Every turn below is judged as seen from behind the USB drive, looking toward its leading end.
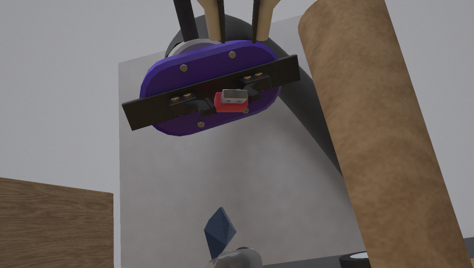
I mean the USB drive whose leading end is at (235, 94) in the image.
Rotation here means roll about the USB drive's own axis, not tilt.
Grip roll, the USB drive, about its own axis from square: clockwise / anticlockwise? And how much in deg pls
Anticlockwise, 18 deg
